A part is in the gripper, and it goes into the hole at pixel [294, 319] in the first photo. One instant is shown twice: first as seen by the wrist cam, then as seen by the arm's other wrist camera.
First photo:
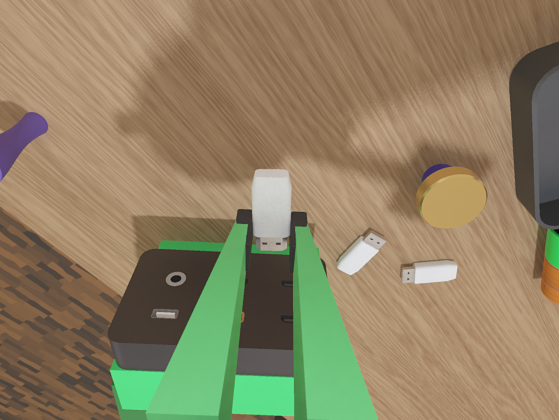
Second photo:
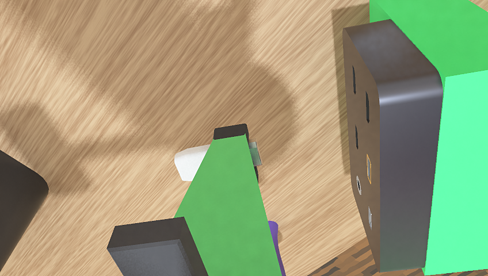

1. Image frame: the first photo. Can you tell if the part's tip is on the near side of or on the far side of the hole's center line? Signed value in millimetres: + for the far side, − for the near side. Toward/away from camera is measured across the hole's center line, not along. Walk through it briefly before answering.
The first photo: tip at (271, 247), hole at (294, 319)
The second photo: tip at (259, 152), hole at (367, 108)
Let g be the gap along the axis, d the offset away from the first photo's camera, and s the offset to the right in the first photo
s ≈ -14.0 mm
In the first photo it looks 30.3 mm out along the axis: 0.64 g + 0.76 d + 0.04 s = 30.3
In the second photo it looks 50.1 mm out along the axis: 0.98 g + 0.15 d - 0.11 s = 50.1
Solving: g = 49.7 mm, d = -1.3 mm
=> -1.3

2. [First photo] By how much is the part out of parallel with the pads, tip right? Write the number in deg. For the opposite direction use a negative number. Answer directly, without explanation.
+2

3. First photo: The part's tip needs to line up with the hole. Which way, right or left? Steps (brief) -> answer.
Tip at (271, 247), hole at (294, 319)
Gap along the axis ≈ 49.7 mm
Pushed straight in, it lands at (268, 319)
Its miss has a component of 26.4 px left
Scale that way ≈ 1.89 px/mm
Offset = 26.4 / 1.89 = 14.0 mm
=> right

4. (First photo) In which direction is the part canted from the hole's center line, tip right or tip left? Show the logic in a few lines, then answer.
Tip at (271, 247)
30 mm back along its center line: (271, 192)
If it were straight, that would be at (274, 192)
The difference has a component of 2.7 px left
At about 2.4 px/mm, that's 2.7 / 2.4 = 1.1 mm
Its rear end leans asin(1.1 / 30) = 2° that way, so its tip points right
=> right
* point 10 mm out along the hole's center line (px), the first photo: (296, 306)
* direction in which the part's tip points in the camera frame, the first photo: [-0.01, 0.82, 0.57]
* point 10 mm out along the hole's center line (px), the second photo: (344, 112)
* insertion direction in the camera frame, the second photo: [0.98, -0.16, -0.12]
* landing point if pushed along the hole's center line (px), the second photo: (368, 136)
